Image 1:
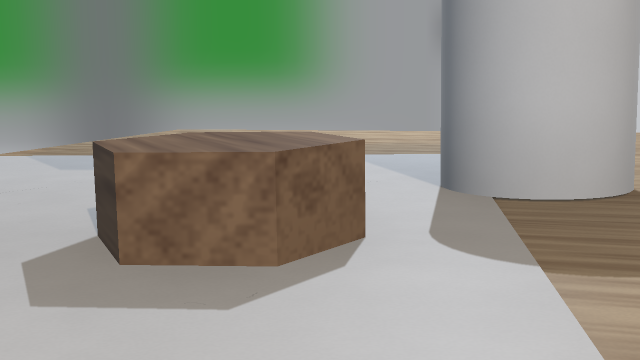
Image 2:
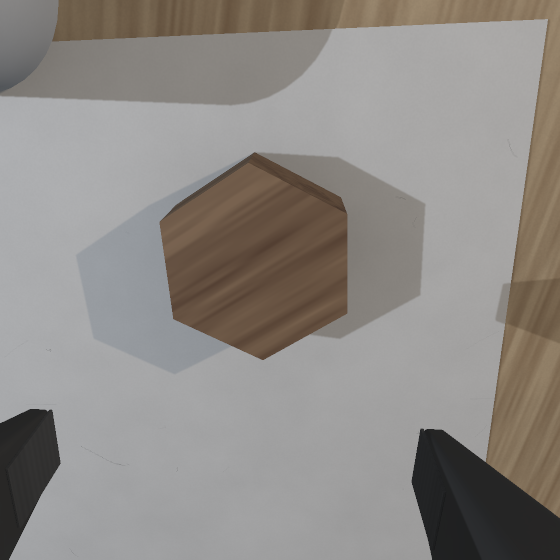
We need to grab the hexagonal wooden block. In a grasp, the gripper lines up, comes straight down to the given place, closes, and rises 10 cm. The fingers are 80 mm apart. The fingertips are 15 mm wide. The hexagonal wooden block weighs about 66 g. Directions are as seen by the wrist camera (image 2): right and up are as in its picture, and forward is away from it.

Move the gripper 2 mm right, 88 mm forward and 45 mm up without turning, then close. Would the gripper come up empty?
No.
